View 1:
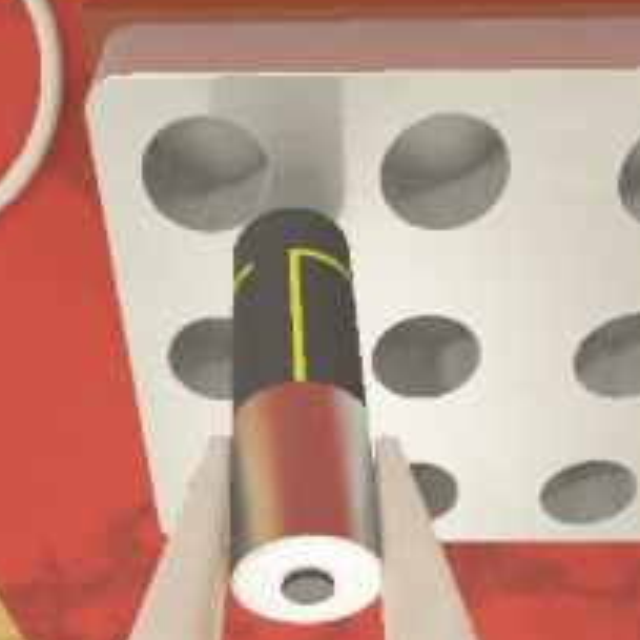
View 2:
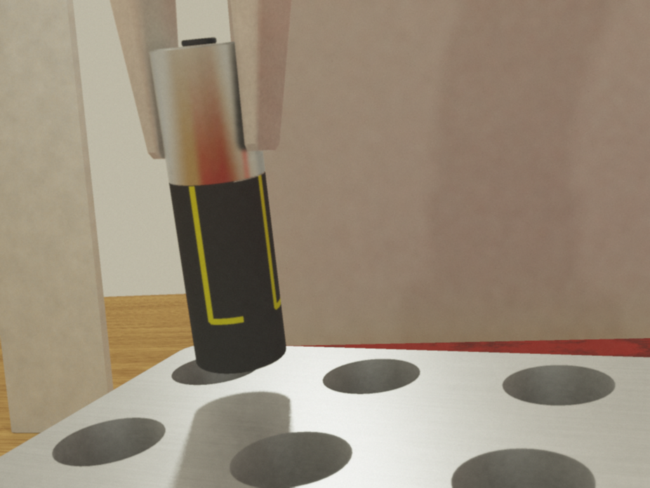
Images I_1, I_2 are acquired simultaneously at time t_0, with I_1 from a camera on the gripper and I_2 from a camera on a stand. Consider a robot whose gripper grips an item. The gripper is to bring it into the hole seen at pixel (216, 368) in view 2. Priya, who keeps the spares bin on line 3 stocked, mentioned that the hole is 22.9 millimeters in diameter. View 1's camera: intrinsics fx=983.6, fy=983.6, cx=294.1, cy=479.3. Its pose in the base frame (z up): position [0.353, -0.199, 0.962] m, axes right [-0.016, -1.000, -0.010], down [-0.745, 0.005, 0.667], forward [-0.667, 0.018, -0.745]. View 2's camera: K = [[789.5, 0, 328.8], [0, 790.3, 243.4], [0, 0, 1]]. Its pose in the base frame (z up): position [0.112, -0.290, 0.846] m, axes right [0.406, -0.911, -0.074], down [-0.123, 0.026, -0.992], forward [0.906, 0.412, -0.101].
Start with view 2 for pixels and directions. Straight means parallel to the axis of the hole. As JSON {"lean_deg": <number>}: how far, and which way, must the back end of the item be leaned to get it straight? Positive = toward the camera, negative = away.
{"lean_deg": -4}

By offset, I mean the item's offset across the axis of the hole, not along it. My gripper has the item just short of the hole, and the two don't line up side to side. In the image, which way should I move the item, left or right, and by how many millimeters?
Left, 6.4 mm

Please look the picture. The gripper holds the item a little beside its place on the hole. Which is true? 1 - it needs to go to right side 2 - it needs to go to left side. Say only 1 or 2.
2

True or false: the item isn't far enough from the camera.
True

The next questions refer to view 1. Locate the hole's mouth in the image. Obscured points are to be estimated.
(206, 176)

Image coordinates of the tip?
(291, 255)

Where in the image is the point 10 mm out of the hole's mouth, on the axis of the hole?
(202, 207)

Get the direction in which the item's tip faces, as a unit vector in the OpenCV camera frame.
[-0.03, -0.77, 0.63]

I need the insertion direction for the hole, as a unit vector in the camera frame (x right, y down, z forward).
[0.01, -0.73, 0.68]

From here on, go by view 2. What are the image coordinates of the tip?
(241, 355)

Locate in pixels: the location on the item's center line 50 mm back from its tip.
(212, 140)

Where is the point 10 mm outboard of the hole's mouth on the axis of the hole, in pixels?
(211, 330)

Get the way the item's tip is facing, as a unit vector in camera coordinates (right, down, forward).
[0.10, 0.96, 0.26]

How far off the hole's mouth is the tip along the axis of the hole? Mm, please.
7.9 mm

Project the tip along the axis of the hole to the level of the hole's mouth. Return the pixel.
(246, 387)

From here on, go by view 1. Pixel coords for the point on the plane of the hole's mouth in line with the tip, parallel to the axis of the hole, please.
(291, 230)

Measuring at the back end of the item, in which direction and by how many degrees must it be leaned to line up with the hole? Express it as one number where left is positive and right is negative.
+3°

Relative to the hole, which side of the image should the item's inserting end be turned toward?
Right
